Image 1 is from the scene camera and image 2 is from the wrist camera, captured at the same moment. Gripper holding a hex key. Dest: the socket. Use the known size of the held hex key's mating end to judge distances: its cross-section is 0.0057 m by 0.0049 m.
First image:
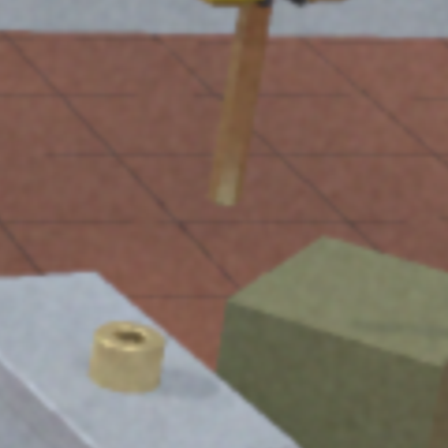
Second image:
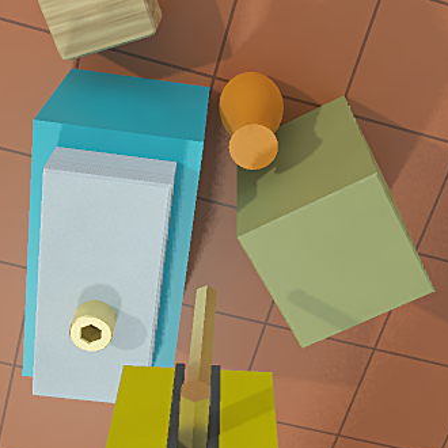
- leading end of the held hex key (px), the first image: (223,200)
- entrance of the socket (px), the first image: (130,334)
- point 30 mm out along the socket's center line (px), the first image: (154,161)
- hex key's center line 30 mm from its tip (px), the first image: (250,36)
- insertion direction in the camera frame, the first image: [-0.13, 0.91, 0.38]
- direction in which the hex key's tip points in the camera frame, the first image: [-0.14, 0.90, 0.42]
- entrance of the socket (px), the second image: (90,334)
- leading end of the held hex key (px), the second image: (206,293)
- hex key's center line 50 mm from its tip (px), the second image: (193,446)
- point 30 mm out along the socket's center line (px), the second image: (68,409)
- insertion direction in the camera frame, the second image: [-0.03, -0.38, 0.92]
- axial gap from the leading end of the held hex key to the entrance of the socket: 12.0 mm
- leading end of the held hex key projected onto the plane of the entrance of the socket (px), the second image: (208,269)
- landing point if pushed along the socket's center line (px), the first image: (214,265)
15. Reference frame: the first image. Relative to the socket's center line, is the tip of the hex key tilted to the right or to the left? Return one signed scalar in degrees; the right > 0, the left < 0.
-0.7
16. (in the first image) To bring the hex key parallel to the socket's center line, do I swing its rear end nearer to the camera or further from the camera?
further
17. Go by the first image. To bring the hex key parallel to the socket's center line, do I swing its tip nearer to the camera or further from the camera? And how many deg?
nearer, 2.3°
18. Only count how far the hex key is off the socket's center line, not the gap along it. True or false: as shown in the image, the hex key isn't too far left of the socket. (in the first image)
True
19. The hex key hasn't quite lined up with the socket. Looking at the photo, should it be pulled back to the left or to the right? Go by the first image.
It should be pulled back to the left.
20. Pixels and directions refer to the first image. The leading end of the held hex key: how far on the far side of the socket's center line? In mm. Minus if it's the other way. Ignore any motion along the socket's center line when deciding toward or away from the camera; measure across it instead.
36.1
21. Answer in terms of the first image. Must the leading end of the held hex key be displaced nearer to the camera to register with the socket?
yes
